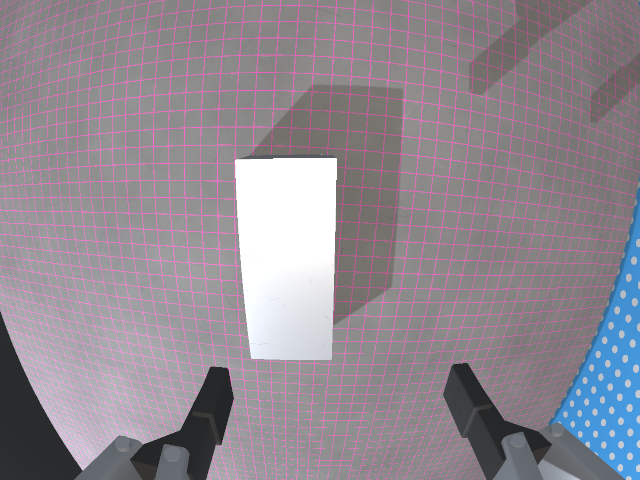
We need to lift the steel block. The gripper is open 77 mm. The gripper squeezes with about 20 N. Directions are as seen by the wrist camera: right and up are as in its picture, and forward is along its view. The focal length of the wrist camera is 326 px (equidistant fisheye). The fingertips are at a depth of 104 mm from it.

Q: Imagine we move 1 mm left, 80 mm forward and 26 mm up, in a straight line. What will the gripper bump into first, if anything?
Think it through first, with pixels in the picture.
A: Path of the gripper's tip: (342, 387) to (331, 283)
Height above the table: 103 mm to 19 mm
After 69 mm, a finger hits the steel block at (259, 306).
Answer: The steel block

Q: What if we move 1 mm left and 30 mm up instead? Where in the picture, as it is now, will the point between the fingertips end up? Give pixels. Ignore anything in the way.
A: (340, 303)

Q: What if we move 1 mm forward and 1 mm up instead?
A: (341, 382)

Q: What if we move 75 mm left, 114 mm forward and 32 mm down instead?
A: (225, 354)

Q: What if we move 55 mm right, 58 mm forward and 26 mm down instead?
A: (432, 378)

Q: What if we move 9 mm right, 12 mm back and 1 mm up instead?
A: (372, 399)

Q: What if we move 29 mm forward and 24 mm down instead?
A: (336, 405)

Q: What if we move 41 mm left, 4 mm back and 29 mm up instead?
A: (216, 307)
